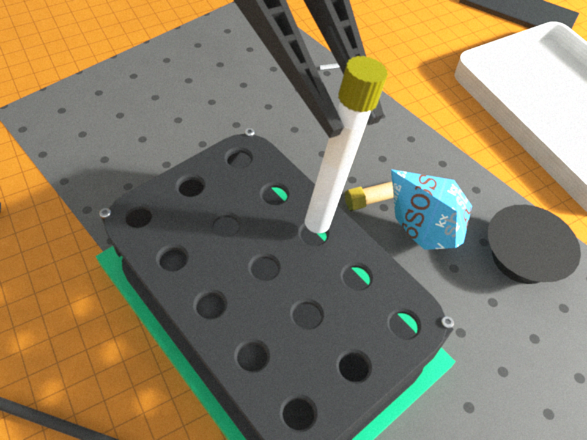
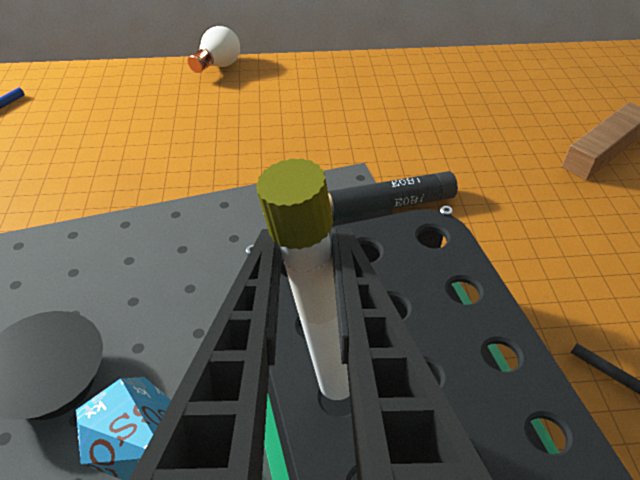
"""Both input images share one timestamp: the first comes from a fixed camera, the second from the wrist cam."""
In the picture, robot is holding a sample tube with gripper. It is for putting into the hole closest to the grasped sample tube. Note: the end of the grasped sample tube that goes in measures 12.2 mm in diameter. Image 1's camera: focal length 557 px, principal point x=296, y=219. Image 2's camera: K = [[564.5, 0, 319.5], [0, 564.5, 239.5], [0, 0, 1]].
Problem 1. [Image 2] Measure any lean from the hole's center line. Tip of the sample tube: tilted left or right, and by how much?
Right by 8°
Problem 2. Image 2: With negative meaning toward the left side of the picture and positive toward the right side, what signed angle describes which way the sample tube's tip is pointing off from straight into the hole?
+8°
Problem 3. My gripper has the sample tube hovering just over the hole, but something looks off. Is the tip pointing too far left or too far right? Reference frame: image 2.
Too far right.
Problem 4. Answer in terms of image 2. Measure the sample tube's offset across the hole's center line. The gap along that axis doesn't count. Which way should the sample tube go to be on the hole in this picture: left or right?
right
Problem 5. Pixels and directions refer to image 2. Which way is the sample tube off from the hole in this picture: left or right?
left
